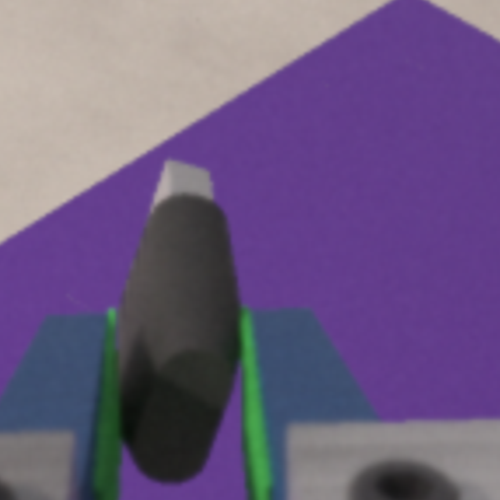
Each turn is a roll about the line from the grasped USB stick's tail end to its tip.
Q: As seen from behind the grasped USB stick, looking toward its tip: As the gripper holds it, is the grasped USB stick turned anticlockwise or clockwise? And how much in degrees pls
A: Clockwise, 19°
